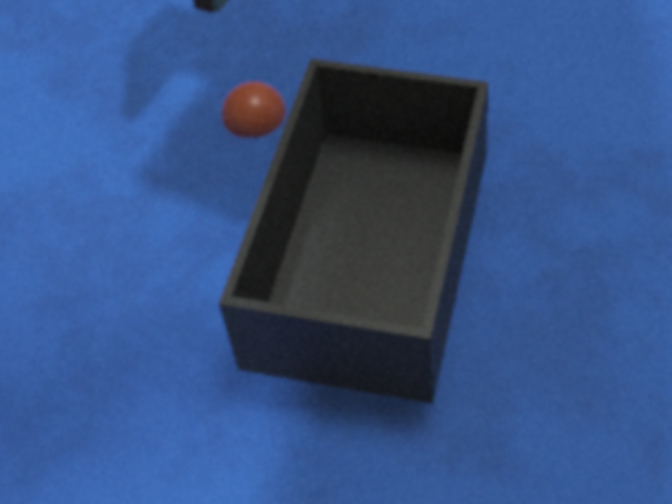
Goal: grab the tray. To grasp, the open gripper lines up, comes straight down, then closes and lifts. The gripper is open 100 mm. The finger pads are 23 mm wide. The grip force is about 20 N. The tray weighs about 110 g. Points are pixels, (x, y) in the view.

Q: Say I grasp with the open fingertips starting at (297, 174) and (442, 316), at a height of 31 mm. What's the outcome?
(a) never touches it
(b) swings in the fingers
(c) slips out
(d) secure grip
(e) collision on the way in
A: e
